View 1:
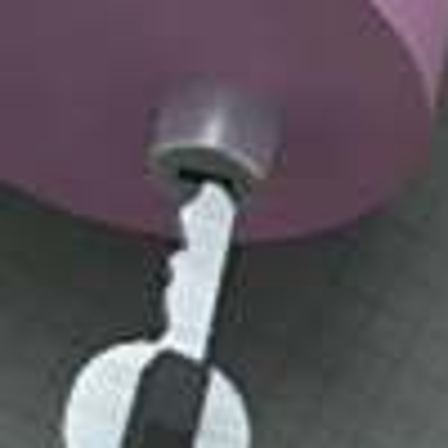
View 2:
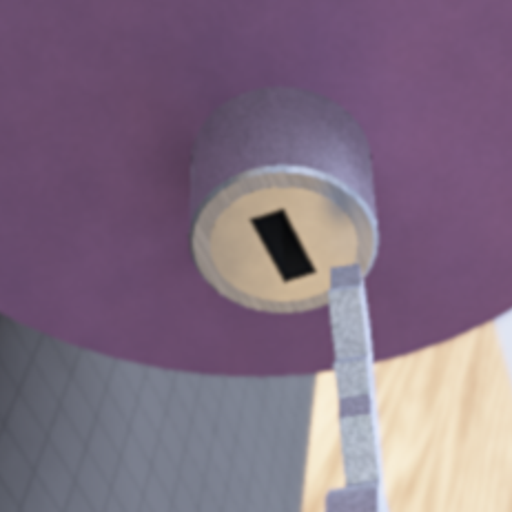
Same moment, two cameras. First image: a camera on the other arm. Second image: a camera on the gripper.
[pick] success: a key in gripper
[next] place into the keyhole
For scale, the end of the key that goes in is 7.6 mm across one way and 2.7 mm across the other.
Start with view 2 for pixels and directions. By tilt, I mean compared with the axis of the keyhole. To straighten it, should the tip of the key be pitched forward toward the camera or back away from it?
The tip should be pitched back away from the camera.
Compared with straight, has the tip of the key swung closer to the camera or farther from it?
closer
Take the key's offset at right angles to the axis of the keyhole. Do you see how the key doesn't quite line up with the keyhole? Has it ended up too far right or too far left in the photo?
It's ended up too far right.
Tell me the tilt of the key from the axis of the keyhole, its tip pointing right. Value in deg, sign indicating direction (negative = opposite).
-0.6
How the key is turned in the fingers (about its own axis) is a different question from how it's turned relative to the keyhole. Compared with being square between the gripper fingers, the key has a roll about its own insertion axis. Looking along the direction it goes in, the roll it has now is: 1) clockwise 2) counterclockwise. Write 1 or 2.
2
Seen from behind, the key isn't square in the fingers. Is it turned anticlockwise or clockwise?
anticlockwise
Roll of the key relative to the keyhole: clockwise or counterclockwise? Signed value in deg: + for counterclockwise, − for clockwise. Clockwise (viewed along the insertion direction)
-11.7
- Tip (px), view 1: (210, 188)
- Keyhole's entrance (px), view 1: (204, 178)
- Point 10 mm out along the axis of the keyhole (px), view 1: (189, 235)
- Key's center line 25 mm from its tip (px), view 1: (175, 340)
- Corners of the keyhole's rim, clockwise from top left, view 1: (178, 165), (233, 179), (231, 191), (176, 178)
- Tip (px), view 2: (346, 274)
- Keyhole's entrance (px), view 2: (283, 246)
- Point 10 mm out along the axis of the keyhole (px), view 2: (286, 322)
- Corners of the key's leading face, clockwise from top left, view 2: (329, 267), (359, 263), (363, 281), (333, 285)
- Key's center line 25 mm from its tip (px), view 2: (365, 499)
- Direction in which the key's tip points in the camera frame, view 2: [-0.07, -0.83, 0.55]
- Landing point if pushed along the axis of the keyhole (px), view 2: (344, 239)
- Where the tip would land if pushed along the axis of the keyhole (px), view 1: (217, 161)
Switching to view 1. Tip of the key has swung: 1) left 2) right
1
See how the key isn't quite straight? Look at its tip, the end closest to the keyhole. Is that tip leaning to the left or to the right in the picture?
Left
